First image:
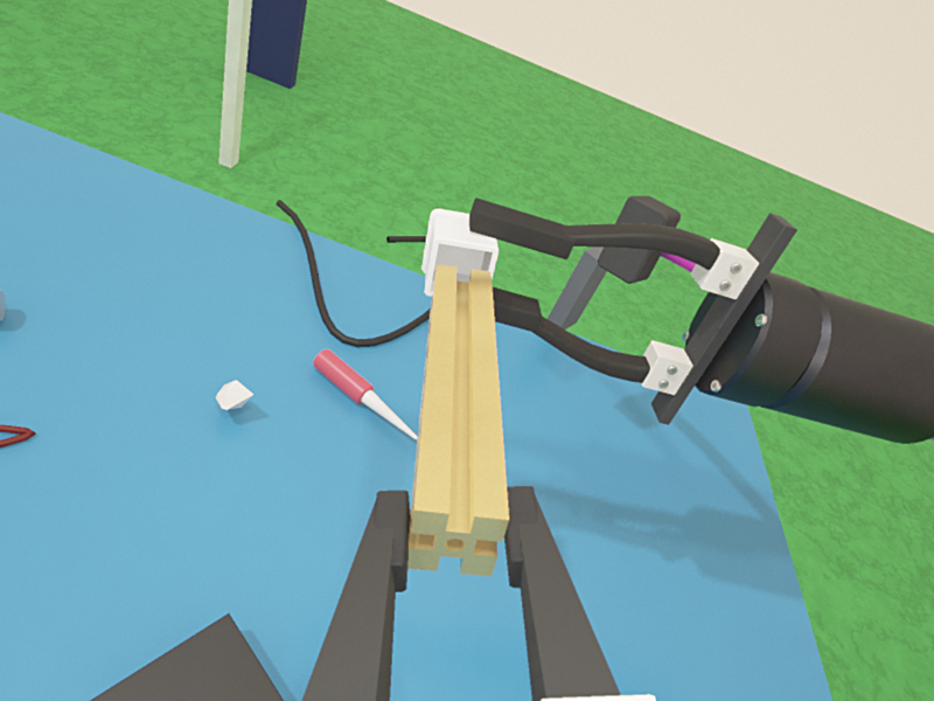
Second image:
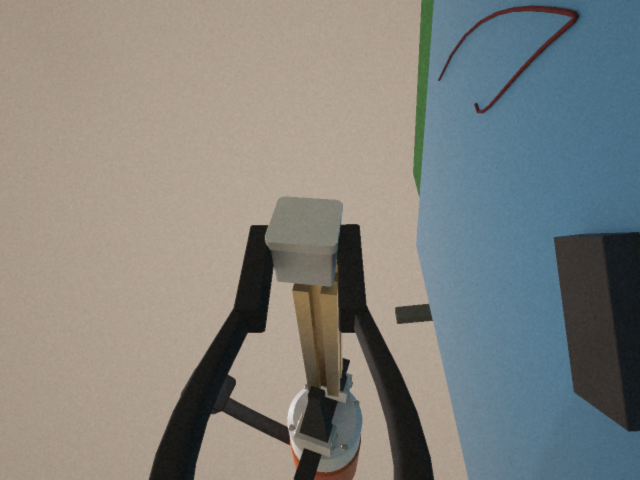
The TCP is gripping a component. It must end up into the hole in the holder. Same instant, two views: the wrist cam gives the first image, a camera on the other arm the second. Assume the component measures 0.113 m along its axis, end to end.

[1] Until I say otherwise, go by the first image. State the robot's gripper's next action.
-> Swing the component's tail end 2° right, pivoting on its tip. Shift the component 0.8 mm right and 4.2 mm toward the camera. Then guide it straight in.

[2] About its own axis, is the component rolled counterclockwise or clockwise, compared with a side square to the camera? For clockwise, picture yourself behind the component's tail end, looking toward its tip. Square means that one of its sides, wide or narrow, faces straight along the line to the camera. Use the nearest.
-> clockwise

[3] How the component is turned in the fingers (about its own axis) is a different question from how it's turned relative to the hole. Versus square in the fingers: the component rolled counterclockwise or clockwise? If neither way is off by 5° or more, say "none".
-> clockwise

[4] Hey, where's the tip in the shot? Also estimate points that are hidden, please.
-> [459, 291]

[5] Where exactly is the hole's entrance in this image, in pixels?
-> [460, 272]

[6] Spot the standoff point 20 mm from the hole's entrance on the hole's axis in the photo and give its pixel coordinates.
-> [462, 297]

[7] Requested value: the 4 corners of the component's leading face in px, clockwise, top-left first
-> [436, 264], [490, 271], [481, 317], [430, 310]

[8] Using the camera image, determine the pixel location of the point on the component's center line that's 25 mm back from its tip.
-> [459, 327]

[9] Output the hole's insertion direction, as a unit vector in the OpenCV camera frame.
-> [-0.04, -0.56, 0.83]

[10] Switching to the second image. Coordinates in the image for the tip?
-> [318, 275]

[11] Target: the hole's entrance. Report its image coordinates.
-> [308, 262]

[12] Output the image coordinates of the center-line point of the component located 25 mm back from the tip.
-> [320, 306]

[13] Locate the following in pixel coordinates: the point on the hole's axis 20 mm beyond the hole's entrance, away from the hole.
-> [309, 290]

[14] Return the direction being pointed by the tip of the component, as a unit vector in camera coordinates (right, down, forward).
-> [-0.04, -0.69, -0.72]

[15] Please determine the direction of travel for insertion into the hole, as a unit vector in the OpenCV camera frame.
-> [-0.02, -0.71, -0.70]

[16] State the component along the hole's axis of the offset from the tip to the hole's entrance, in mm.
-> 7.6 mm

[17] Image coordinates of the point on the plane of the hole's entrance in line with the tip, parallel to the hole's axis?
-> [317, 264]

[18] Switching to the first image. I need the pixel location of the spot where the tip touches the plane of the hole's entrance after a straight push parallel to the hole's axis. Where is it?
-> [459, 282]

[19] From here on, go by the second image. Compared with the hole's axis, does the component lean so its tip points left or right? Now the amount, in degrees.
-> left, 1°

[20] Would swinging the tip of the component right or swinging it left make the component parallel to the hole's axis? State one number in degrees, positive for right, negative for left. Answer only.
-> 1
